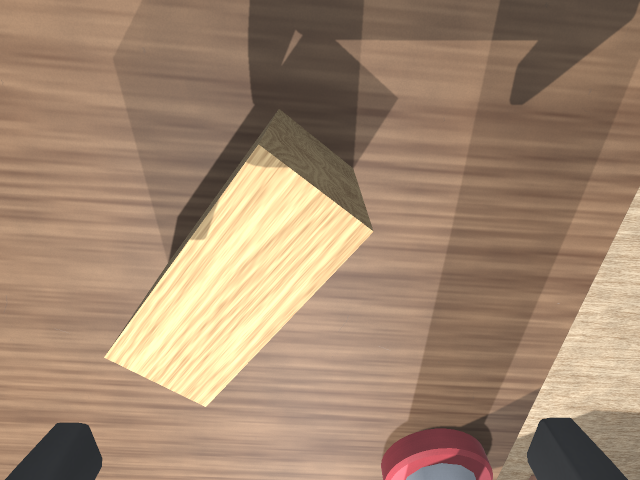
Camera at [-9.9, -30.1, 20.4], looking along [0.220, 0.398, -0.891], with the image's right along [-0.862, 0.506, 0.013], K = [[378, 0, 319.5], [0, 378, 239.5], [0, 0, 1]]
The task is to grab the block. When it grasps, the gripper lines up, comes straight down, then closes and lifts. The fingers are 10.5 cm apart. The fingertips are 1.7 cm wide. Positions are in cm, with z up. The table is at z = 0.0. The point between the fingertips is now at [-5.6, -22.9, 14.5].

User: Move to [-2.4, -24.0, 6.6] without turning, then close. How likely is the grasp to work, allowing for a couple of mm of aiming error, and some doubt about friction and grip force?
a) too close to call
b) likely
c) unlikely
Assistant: b
